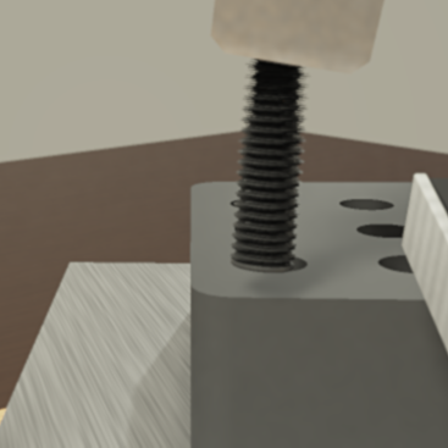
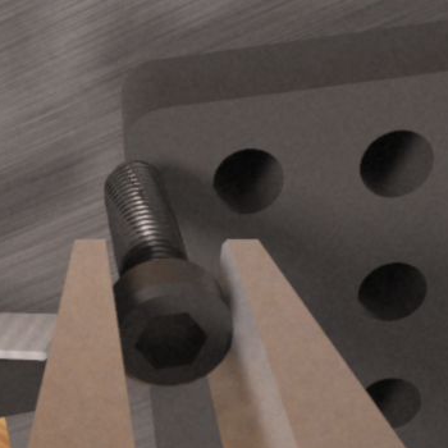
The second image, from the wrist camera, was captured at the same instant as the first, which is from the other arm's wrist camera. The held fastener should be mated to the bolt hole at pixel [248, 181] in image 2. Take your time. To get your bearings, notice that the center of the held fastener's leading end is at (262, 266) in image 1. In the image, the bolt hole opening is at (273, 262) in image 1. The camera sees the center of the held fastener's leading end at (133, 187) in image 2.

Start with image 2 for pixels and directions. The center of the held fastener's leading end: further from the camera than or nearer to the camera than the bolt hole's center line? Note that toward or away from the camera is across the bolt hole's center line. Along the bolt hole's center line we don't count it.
nearer
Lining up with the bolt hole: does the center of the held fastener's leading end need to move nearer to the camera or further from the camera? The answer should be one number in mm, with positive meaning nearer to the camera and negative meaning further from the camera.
-4.5
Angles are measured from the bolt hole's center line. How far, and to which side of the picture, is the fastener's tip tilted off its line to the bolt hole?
3° to the left
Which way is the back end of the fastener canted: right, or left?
It's canted right.
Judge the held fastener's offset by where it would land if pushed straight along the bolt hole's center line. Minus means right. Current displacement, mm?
14.3 mm
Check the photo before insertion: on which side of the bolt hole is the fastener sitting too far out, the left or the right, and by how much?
The left, 14.3 mm
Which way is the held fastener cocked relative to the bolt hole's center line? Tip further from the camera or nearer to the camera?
nearer
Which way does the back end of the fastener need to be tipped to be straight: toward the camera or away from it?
The back end needs to be tipped toward the camera.
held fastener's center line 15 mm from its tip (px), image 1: (271, 143)
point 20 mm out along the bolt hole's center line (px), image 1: (275, 116)
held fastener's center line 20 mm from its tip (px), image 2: (152, 264)
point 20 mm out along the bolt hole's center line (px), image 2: (272, 247)
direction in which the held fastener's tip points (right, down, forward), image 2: [0.00, -0.54, 0.84]
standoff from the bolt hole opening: 3.7 mm
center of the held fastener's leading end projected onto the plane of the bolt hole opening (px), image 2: (132, 176)
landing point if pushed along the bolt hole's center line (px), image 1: (261, 295)
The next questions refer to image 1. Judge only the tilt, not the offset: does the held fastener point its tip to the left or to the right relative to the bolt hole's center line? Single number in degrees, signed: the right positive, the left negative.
-4
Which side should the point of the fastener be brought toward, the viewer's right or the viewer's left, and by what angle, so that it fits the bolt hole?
The viewer's right, 4°
